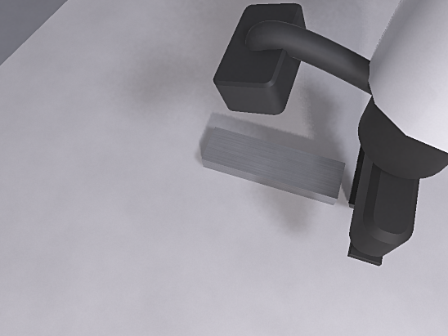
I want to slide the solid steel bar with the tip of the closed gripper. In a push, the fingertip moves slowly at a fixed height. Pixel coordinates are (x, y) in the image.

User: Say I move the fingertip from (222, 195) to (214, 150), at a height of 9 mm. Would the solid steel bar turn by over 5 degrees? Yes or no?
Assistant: Yes
